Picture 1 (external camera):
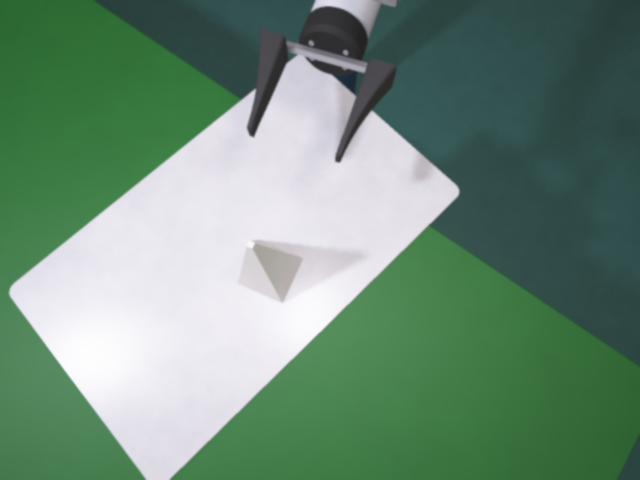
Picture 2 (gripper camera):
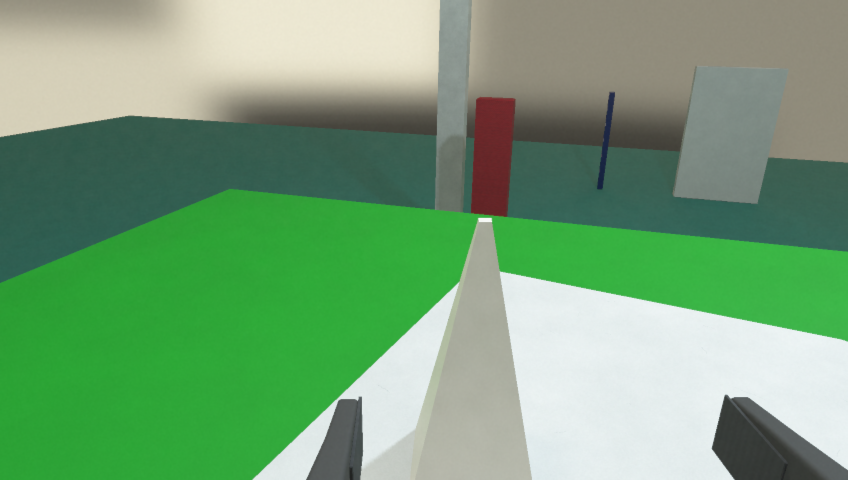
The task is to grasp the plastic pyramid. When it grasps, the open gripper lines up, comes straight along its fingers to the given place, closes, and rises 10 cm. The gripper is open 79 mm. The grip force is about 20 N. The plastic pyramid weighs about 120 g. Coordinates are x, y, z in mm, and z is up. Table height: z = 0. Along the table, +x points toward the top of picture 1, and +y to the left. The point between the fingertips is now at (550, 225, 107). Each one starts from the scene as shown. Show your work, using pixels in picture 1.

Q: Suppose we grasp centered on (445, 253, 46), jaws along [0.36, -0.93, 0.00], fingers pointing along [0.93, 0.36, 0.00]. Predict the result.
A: Open fingertips: (229, 288) and (305, 259)
Their height above the table: 46 mm
Way in: clear.
The fingers overlap it by 15 mm from their tips.
They meet a corner or a slope.
That's too steep for friction to hold.
Answer: It slips out as the fingers close.

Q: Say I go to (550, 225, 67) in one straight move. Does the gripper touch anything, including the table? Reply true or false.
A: Path of the gripper's tip: (293, 146) to (296, 165)
Height above the table: 107 mm to 67 mm
Nothing is in the way.
Answer: false

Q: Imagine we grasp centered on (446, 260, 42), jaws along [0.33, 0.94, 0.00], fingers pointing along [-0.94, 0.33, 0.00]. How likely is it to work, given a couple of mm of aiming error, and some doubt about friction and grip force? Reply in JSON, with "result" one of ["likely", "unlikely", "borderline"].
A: Open fingertips: (224, 260) and (298, 286)
Their height above the table: 42 mm
Way in: clear.
The fingers overlap it by 32 mm from their tips.
Width at the pads: 42 mm
Once gripped, the pads press on it about 10° from head-on.
Weight: about 120 g
Center of mass: (266, 265)
The pads can hold that.
Answer: {"result": "likely"}

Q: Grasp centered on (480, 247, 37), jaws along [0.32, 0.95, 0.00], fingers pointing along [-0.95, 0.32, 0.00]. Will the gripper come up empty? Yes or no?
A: Open fingertips: (240, 230) and (312, 253)
Their height above the table: 37 mm
Way in: clear.
Between the pads: nothing. They close 3 mm short of it.
Answer: Yes

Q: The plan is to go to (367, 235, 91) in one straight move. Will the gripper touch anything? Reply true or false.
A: Path of the gripper's tip: (293, 146) to (278, 357)
Height above the table: 107 mm to 91 mm
After 114 mm, a finger hits the plastic pyramid at (243, 258).
Answer: true
